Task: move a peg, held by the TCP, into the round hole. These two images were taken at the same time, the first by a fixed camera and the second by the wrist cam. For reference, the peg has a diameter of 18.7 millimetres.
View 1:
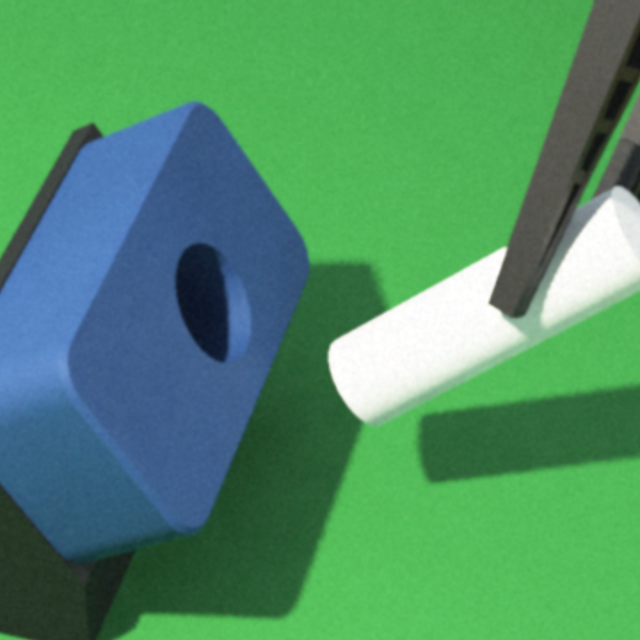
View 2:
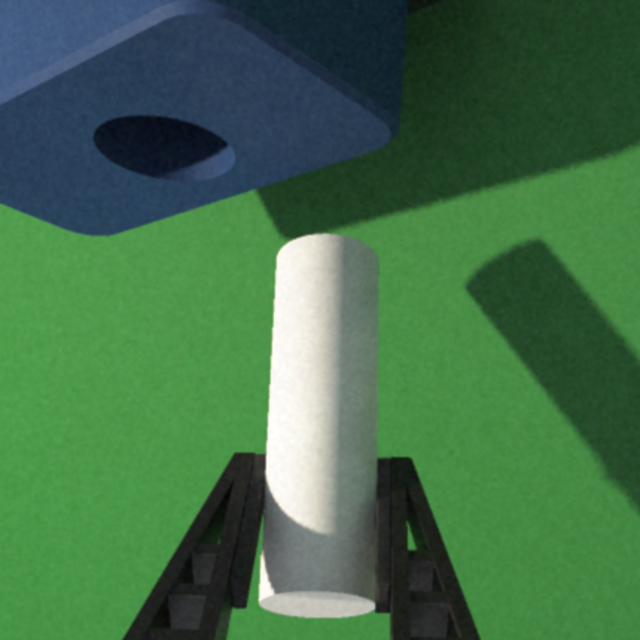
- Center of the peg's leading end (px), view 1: [359, 382]
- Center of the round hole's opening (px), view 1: [213, 302]
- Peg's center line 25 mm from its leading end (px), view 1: [464, 326]
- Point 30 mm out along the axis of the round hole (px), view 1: [345, 258]
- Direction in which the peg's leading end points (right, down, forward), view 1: [-0.76, 0.40, 0.51]
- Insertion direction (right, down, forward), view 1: [-0.79, 0.22, 0.58]
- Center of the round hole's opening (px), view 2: [164, 150]
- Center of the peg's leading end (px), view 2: [328, 262]
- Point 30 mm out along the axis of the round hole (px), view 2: [144, 322]
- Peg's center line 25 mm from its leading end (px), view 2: [324, 386]
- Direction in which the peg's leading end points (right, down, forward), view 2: [0.02, -0.93, 0.37]
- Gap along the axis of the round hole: 10 mm
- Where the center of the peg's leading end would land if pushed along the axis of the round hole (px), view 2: [332, 208]
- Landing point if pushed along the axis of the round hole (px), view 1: [315, 395]
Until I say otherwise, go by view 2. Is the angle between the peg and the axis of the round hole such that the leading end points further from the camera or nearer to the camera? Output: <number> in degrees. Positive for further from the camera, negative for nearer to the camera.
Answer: 11
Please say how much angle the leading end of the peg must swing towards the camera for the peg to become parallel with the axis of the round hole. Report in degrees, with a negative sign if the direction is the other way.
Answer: 11
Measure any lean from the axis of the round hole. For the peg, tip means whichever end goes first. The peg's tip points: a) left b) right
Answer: a
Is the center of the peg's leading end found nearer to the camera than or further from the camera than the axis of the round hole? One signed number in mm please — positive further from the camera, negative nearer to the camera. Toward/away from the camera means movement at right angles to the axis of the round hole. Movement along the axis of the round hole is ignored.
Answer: 15
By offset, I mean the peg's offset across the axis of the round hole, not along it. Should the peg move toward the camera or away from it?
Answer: toward
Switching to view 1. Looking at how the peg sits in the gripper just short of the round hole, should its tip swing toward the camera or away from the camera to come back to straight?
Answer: Its tip should swing 5° away from the camera.
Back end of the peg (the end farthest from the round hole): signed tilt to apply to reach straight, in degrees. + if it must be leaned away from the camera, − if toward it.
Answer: -5°
